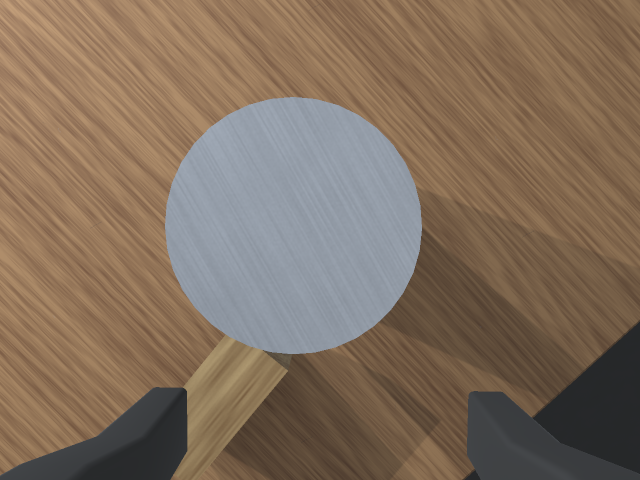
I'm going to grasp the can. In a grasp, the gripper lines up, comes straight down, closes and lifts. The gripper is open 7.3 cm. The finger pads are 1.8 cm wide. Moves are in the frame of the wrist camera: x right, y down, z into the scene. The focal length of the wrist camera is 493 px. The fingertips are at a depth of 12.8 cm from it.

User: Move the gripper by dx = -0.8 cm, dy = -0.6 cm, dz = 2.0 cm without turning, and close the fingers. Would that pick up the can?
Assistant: No.

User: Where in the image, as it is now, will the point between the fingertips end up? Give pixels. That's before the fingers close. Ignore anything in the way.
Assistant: (299, 379)
